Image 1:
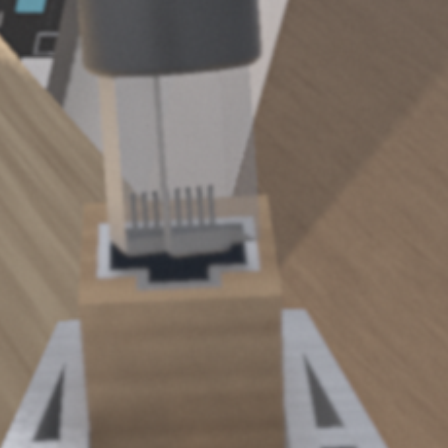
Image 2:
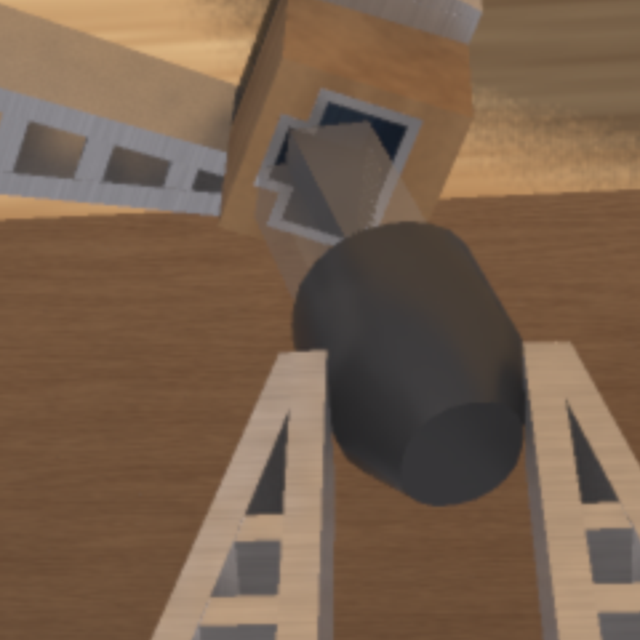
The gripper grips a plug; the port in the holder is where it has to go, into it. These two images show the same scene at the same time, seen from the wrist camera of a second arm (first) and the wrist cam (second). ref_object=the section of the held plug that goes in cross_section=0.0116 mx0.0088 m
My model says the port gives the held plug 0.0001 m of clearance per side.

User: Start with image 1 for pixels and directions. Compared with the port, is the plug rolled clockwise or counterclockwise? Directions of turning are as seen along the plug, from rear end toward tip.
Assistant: counterclockwise

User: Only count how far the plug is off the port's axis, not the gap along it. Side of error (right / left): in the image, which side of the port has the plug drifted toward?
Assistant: Right

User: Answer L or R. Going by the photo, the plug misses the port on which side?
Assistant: R

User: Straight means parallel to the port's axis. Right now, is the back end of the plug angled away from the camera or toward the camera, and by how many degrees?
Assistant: Away from the camera, 19.8 degrees

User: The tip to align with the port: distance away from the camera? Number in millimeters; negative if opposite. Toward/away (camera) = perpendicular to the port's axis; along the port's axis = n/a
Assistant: 2

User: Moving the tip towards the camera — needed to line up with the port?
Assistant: no
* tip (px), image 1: [184, 241]
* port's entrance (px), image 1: [177, 246]
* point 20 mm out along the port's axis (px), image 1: [165, 37]
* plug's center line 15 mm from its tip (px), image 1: [172, 66]
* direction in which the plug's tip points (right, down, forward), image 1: [0.07, 1.00, 0.06]
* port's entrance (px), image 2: [343, 173]
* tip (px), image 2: [321, 183]
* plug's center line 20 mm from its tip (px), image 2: [403, 341]
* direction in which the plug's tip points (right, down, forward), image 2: [-0.30, -0.50, 0.81]
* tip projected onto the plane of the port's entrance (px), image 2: [322, 173]
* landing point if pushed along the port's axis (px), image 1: [185, 256]
